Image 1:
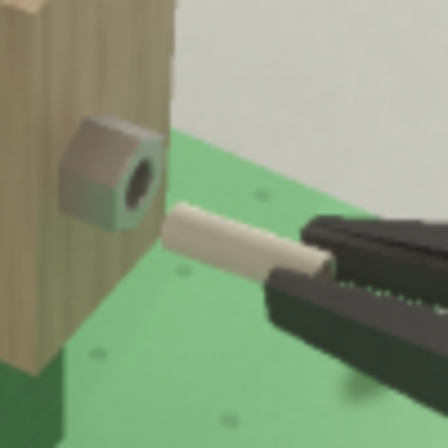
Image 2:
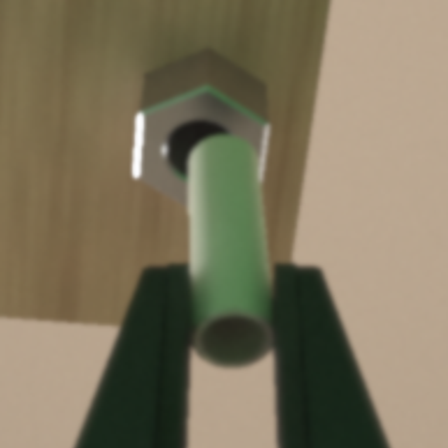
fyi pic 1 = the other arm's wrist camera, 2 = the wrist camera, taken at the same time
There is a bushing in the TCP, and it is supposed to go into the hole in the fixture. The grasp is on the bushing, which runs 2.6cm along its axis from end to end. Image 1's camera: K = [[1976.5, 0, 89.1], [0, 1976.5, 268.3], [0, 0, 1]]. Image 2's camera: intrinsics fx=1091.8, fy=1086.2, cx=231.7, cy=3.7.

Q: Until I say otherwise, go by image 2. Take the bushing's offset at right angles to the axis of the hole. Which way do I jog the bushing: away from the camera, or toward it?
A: away
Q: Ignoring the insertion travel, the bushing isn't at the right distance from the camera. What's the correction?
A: Move it farther from the camera.
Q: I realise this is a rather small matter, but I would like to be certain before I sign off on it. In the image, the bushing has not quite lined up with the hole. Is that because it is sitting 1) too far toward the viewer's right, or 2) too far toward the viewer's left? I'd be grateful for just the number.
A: 1
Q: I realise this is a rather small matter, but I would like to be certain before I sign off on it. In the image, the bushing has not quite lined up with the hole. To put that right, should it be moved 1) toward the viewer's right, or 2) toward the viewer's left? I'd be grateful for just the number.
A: 2
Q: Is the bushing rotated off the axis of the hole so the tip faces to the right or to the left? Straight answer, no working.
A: Left
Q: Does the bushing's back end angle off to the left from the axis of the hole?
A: No
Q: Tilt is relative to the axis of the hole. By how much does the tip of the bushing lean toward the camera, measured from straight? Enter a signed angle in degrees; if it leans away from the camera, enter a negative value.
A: 5°
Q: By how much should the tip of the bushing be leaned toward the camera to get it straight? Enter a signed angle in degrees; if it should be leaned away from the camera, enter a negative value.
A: -5°
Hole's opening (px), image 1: [139, 184]
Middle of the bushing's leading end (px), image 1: [173, 226]
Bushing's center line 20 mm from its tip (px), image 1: [287, 266]
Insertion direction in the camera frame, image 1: [-0.86, -0.35, 0.38]
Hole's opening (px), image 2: [200, 151]
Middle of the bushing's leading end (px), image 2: [223, 163]
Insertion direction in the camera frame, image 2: [0.00, -0.41, 0.91]
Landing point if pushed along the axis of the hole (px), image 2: [224, 128]
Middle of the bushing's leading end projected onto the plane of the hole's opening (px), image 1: [131, 210]
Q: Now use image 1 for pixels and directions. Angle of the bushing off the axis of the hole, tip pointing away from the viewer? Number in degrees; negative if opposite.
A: 5
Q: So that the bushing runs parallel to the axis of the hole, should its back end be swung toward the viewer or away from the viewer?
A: Away
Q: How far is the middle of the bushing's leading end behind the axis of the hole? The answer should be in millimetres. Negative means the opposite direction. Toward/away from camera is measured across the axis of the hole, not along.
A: 1
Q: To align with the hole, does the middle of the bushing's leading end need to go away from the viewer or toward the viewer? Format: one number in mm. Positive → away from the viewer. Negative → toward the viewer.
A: -1
